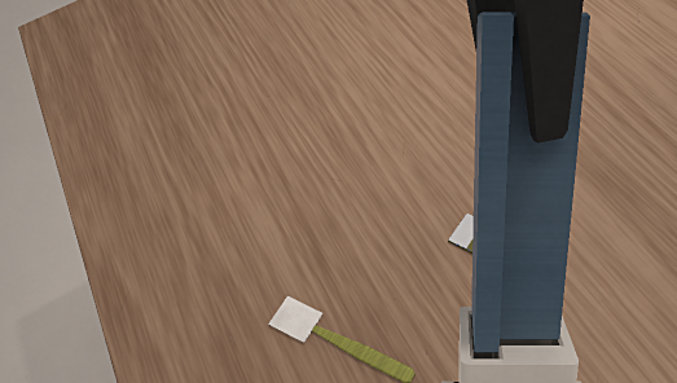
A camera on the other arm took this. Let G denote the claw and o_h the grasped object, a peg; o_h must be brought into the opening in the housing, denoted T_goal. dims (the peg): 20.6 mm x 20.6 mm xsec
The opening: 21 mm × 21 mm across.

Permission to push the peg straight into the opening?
Yes. It's lined up and straight, so guide it straight in.
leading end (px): [514, 330]
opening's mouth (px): [514, 333]
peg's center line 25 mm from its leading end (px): [519, 236]
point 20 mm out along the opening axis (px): [518, 259]
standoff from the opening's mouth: 0.7 mm
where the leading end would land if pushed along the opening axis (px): [514, 333]
